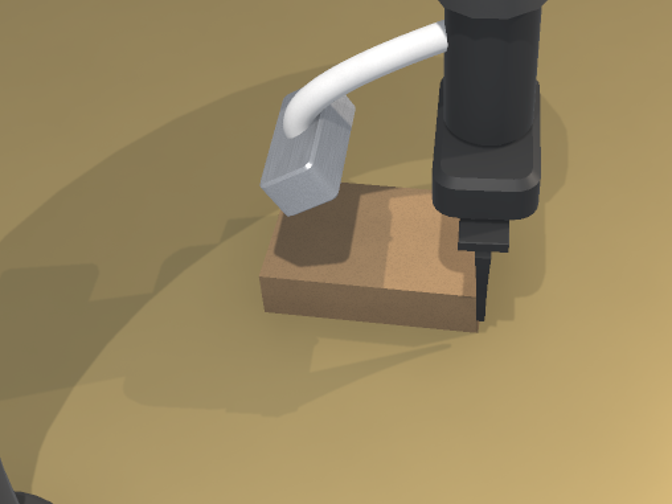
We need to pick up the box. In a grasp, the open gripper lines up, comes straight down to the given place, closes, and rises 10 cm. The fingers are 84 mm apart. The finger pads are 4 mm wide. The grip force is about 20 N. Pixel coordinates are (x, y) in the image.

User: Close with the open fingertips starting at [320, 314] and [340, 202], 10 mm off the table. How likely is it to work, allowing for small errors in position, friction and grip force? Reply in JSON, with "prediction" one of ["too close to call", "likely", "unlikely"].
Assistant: {"prediction": "likely"}
